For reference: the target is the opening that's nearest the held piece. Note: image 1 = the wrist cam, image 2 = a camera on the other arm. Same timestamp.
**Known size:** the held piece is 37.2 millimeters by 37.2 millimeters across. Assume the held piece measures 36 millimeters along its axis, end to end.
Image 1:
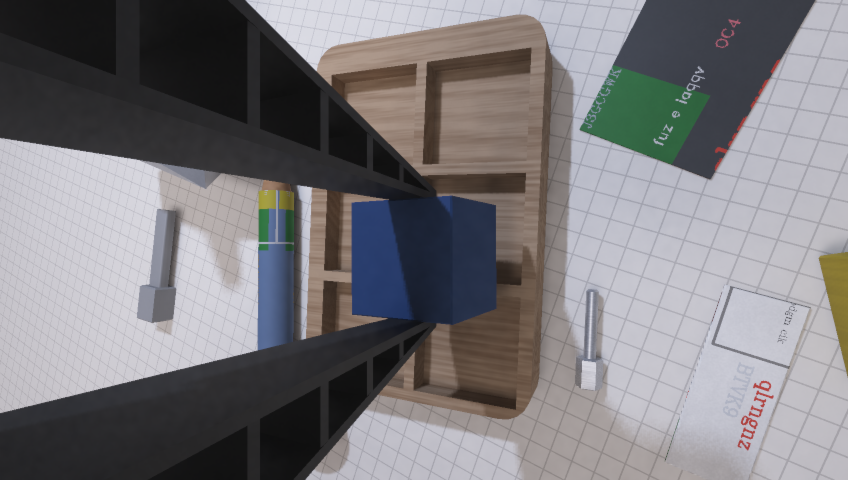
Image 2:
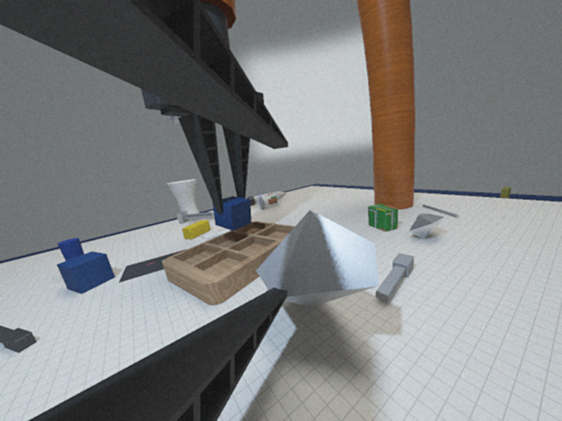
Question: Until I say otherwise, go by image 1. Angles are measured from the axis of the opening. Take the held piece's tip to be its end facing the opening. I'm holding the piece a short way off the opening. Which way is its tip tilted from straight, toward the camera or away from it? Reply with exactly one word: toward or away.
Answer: toward

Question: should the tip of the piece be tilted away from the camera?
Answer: yes

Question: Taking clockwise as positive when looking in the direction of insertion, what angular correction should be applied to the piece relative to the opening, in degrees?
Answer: 2°

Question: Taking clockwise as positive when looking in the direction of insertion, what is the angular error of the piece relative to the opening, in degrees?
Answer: -2°

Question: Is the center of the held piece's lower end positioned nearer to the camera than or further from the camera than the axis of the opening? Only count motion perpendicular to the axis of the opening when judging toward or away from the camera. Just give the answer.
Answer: further

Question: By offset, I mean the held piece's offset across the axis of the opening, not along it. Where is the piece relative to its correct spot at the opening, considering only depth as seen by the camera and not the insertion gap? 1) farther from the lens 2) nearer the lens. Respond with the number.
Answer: 1
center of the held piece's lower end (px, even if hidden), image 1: [450, 256]
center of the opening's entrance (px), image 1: [469, 227]
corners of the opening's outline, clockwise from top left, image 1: [422, 175], [526, 172], [521, 285], [417, 277]
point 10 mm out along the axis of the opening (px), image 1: [462, 226]
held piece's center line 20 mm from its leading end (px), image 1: [424, 257]
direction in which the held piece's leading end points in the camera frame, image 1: [0.50, -0.01, 0.86]
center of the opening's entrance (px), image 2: [229, 238]
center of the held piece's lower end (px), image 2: [233, 224]
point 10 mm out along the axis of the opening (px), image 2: [227, 232]
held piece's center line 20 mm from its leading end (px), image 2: [232, 211]
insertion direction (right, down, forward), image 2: [0.12, 0.96, 0.26]
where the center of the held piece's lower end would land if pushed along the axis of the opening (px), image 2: [235, 235]
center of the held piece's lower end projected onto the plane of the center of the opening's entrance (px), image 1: [464, 255]

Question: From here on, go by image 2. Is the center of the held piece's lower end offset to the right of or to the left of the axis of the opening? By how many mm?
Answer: right, 10.5 mm

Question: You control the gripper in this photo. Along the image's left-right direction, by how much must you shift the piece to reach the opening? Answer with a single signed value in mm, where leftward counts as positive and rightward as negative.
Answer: +10.5 mm

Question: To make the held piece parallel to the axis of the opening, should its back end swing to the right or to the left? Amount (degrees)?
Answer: left, 5 degrees
